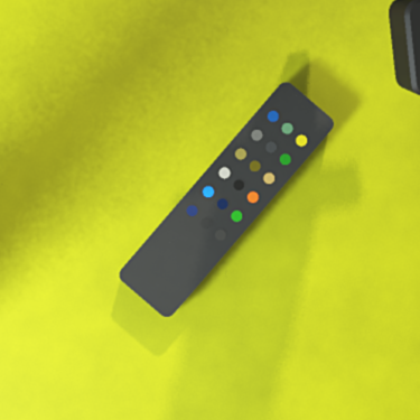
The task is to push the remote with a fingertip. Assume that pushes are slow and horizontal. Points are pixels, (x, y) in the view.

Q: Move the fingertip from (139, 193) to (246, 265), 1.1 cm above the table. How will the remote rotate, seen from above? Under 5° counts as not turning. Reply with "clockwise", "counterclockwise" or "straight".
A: counterclockwise
